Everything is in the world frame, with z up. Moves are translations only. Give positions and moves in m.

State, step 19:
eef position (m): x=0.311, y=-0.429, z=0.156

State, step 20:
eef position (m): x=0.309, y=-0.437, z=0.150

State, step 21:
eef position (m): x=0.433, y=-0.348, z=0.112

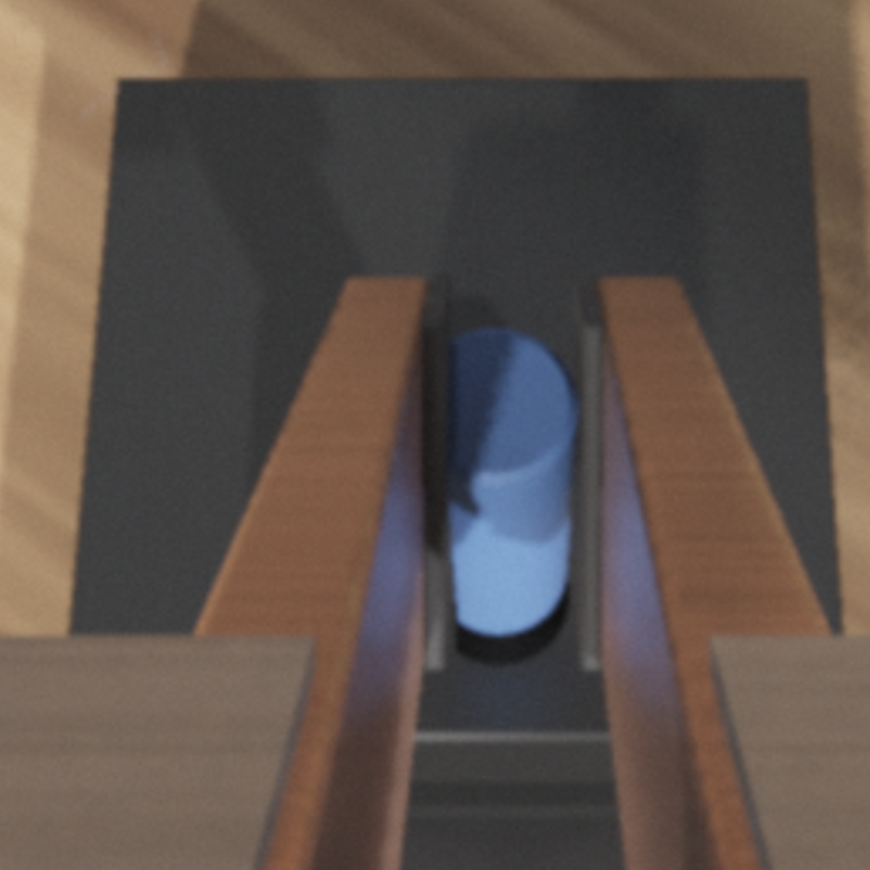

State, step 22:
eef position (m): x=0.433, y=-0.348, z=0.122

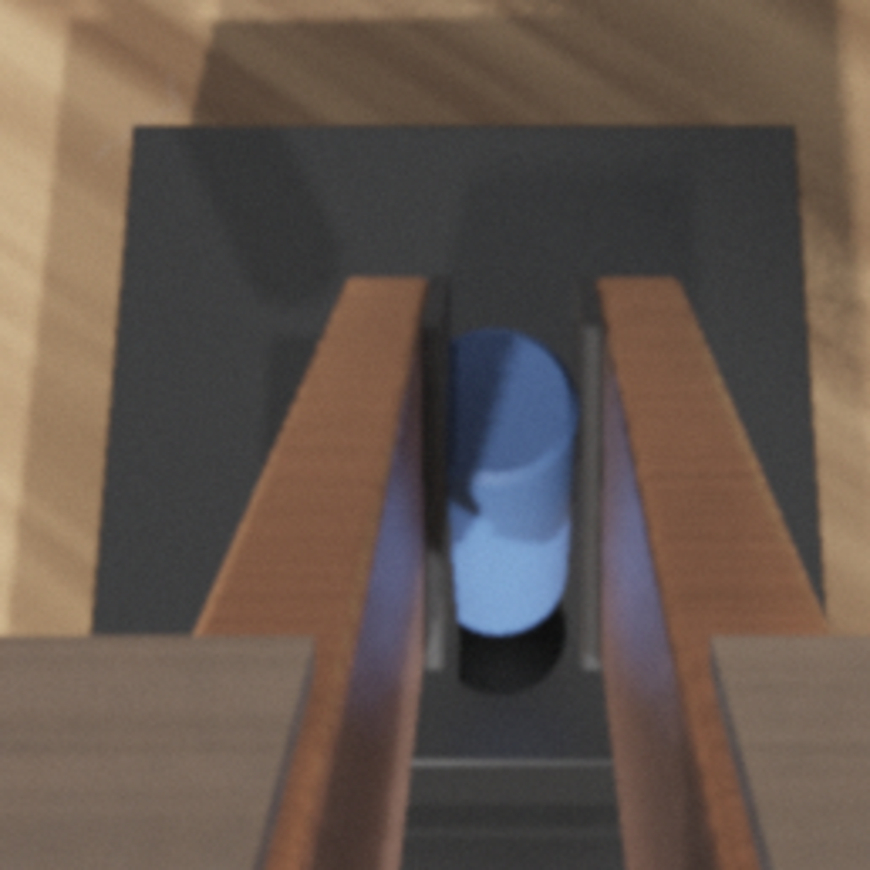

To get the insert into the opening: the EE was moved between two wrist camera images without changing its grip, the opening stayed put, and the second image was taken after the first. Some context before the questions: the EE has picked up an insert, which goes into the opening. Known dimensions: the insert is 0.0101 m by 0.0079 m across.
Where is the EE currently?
x=0.433, y=-0.348, z=0.122
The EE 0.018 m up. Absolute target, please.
x=0.433, y=-0.348, z=0.140
